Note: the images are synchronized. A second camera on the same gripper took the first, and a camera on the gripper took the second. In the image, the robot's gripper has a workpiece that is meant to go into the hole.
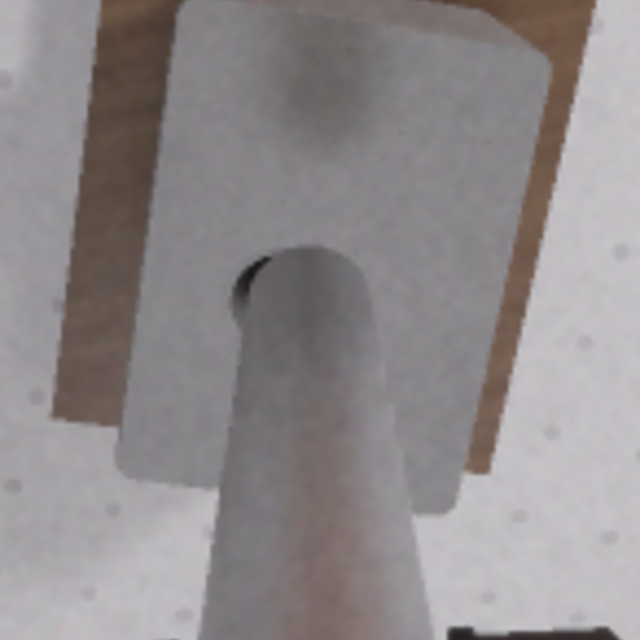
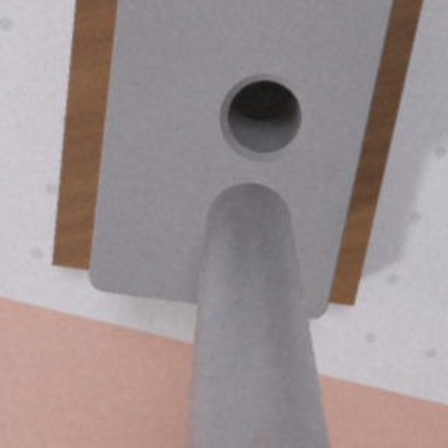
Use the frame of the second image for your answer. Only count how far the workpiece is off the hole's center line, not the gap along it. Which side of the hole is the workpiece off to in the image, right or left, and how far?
Left, 4.6 mm
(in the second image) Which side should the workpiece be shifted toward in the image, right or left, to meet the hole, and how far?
Right, 4.6 mm
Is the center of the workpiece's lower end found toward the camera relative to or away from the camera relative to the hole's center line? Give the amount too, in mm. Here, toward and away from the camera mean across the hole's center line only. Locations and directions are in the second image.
away, 11.9 mm
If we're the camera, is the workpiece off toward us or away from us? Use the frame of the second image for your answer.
away from us
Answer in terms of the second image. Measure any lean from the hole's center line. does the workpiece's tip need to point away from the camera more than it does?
yes
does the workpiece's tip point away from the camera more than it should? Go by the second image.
no
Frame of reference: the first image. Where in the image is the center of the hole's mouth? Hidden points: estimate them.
(282, 307)
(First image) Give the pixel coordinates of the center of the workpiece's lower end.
(309, 304)
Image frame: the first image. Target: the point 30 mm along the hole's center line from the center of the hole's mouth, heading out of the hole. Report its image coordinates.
(279, 402)
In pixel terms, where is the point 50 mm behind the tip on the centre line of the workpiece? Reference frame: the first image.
(314, 528)
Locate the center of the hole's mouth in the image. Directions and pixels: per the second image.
(265, 118)
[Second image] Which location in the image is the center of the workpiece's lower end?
(248, 222)
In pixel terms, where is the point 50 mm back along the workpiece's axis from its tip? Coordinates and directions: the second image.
(254, 403)
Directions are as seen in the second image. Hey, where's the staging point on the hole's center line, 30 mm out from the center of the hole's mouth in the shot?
(270, 158)
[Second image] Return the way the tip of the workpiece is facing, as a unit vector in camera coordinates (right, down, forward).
[-0.06, -0.35, 0.94]
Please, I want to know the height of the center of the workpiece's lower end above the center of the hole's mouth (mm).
28.4 mm
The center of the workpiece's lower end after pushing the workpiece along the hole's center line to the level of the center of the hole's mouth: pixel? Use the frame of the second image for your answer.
(247, 175)
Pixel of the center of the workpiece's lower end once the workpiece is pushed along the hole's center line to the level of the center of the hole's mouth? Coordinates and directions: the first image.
(307, 229)
